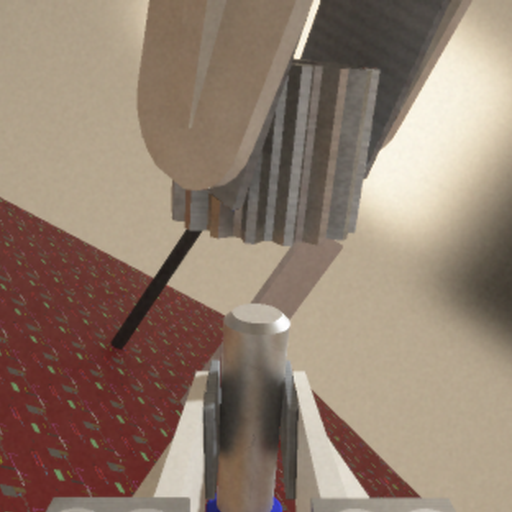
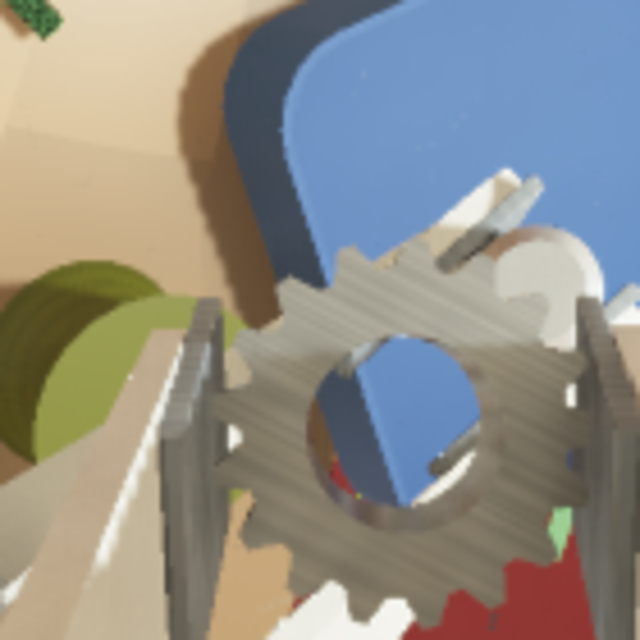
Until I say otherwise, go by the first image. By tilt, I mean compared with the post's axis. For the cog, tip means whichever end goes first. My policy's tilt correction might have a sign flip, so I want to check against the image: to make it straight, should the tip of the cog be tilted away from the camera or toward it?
The tip should be tilted away from the camera.

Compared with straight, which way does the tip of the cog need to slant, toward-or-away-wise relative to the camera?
Away from the camera

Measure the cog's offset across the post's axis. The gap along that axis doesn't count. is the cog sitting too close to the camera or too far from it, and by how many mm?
too close to the camera, 19.0 mm

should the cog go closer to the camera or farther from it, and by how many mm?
farther from the camera, 19.0 mm

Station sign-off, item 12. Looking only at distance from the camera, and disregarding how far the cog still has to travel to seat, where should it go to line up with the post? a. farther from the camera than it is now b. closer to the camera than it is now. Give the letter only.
a
